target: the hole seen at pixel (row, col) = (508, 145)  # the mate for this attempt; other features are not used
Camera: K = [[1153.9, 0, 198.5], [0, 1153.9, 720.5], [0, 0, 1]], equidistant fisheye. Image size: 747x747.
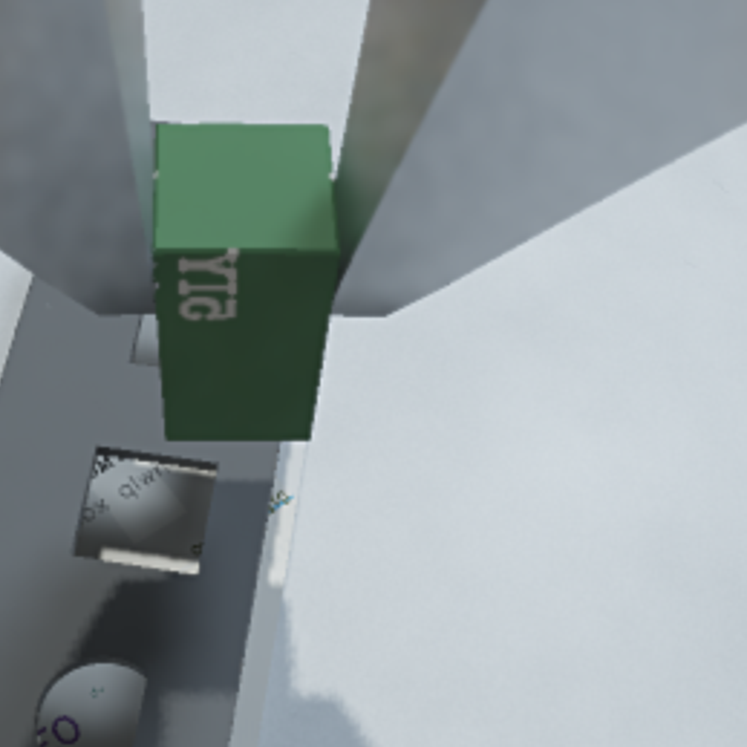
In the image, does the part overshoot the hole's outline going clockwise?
No.
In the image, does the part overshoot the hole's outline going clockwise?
No.
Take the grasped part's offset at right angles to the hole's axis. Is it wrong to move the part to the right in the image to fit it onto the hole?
Yes
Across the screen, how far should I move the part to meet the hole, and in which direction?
13 mm to the left
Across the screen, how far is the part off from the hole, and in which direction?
13 mm to the right
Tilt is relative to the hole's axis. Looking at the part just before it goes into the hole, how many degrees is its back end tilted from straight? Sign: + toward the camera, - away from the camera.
+2°
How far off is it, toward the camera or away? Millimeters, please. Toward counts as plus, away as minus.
-4 mm
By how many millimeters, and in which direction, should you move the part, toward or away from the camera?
4 mm toward the camera
